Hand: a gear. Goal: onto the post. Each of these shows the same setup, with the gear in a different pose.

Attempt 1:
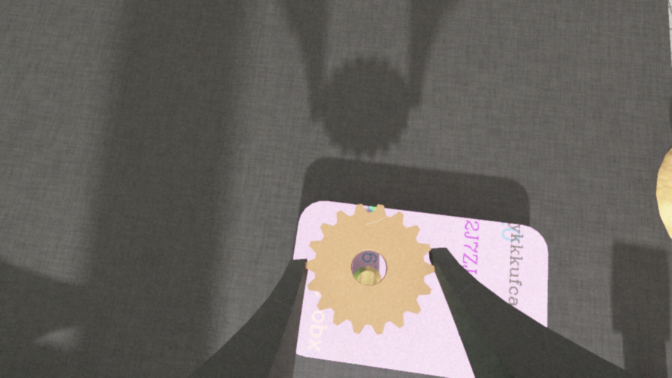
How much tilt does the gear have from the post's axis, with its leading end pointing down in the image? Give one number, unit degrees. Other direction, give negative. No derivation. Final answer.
-0.6

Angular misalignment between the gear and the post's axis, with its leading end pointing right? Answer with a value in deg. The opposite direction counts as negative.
2.1

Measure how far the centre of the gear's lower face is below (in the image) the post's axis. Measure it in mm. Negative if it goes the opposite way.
-5
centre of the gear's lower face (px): [368, 267]
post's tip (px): [367, 281]

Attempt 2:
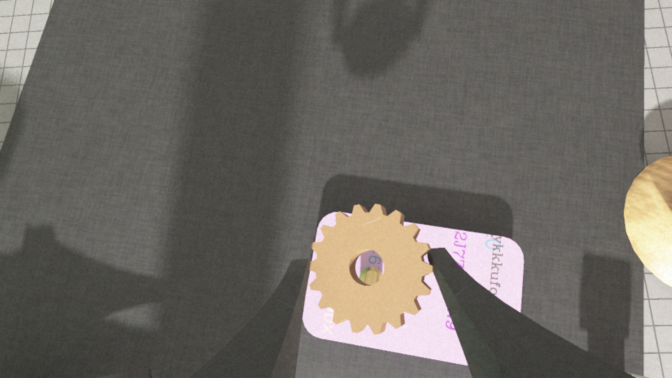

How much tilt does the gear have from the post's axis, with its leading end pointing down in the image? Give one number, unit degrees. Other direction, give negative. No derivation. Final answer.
-1.4

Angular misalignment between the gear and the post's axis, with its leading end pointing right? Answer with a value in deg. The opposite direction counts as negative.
15.7

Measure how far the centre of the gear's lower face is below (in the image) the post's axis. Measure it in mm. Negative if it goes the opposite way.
-4
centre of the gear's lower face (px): [372, 267]
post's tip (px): [371, 278]

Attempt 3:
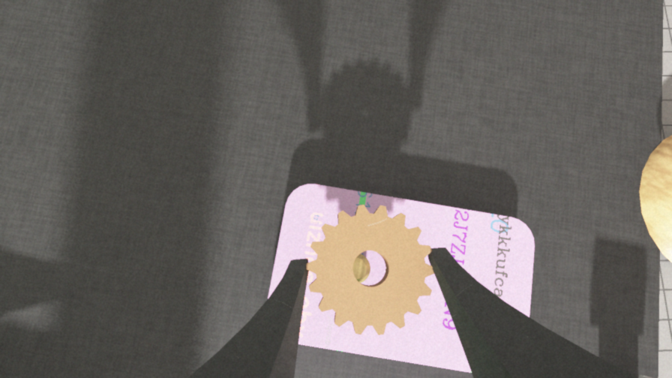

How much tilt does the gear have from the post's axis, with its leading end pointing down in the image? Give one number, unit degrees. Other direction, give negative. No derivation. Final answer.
-1.6

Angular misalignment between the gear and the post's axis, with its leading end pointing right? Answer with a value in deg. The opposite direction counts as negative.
0.8

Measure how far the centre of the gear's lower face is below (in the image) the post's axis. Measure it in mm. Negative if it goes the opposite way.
0
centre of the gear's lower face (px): [368, 267]
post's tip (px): [355, 268]

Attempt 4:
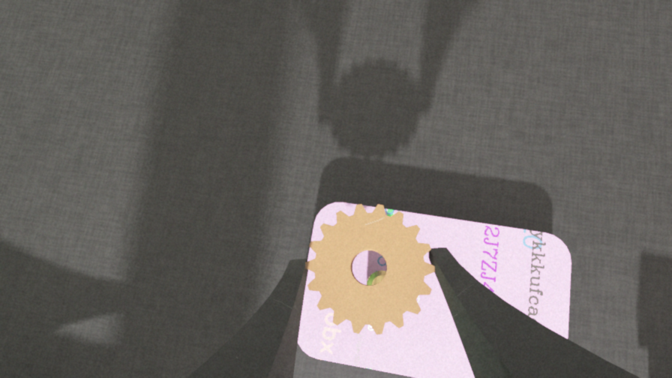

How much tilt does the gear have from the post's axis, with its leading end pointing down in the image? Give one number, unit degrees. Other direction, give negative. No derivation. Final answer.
-0.1

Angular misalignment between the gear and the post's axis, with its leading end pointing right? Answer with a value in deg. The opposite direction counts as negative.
2.7

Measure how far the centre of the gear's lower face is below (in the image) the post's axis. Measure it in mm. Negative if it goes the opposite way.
-7
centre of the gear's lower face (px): [369, 267]
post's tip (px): [382, 286]

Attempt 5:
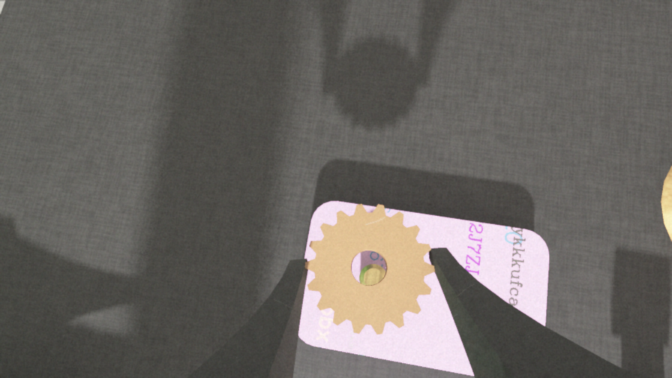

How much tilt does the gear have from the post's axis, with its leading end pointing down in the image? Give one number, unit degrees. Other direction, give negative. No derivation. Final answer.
0.0

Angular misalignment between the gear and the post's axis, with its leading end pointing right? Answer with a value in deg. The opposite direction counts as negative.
0.0

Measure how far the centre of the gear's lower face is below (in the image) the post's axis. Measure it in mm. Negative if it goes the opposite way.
-4
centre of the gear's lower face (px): [368, 267]
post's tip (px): [373, 278]

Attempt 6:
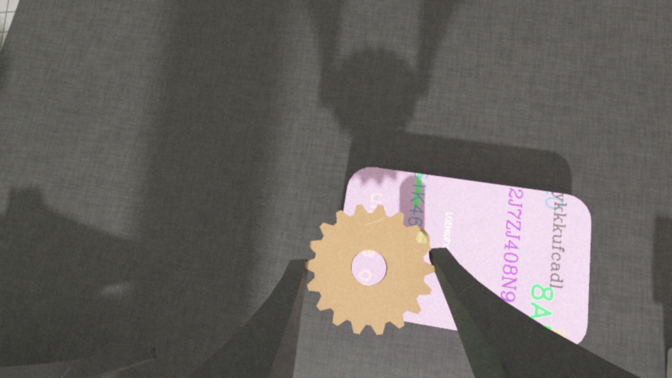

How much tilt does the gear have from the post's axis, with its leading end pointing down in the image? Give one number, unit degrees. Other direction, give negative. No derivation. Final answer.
0.0

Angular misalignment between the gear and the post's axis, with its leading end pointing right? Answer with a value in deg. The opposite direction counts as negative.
0.0

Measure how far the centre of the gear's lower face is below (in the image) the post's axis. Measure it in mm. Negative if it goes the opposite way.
12
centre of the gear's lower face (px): [368, 267]
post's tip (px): [416, 240]

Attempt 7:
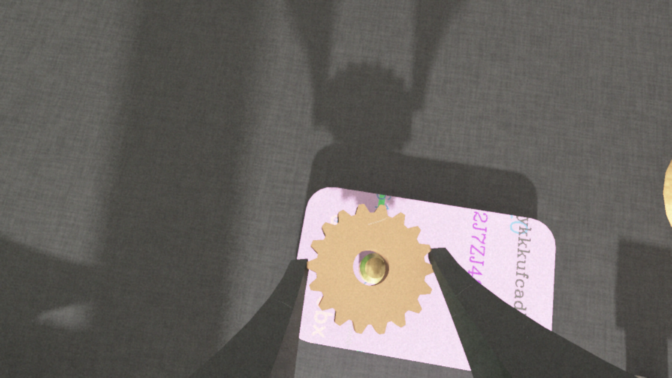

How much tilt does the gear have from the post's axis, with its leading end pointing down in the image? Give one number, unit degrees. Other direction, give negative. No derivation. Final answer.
0.2

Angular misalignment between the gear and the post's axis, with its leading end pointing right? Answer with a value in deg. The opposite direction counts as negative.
-4.1

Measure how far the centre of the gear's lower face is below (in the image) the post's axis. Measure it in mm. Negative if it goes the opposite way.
0
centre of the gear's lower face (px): [368, 267]
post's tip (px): [375, 268]

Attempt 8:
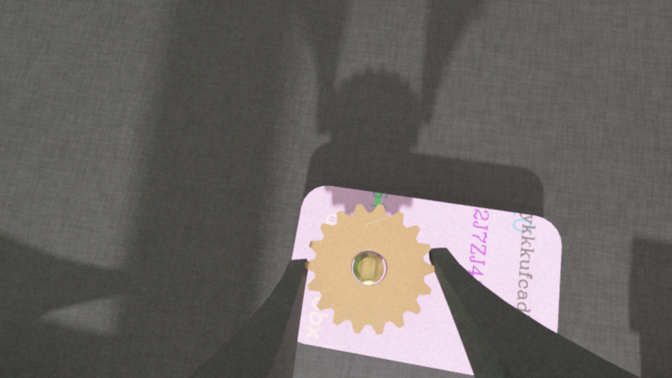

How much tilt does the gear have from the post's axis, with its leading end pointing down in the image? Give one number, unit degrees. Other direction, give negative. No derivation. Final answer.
0.0

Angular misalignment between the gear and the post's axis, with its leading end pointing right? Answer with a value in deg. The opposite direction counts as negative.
0.0

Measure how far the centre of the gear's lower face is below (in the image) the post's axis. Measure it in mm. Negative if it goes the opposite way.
0
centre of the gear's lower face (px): [368, 267]
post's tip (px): [368, 268]
